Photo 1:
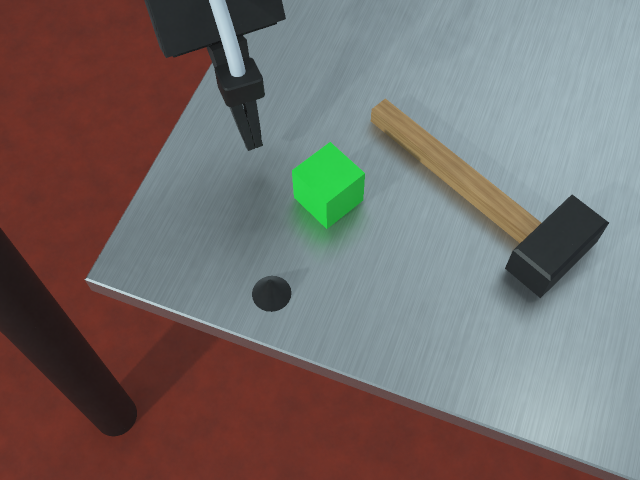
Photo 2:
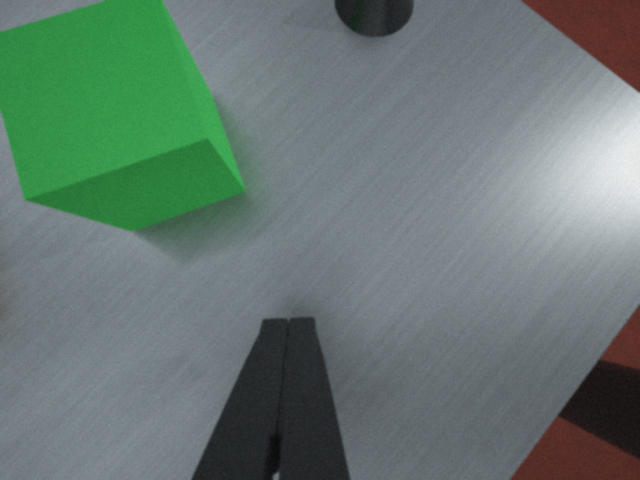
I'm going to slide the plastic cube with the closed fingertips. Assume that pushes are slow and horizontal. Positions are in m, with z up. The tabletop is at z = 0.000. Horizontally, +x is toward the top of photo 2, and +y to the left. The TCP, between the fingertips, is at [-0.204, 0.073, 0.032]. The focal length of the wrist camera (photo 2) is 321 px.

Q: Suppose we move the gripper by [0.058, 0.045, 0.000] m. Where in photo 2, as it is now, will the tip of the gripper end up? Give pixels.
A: [163, 162]

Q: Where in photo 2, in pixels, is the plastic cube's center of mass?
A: [140, 130]

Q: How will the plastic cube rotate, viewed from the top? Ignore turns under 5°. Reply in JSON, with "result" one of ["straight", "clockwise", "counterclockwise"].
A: {"result": "straight"}
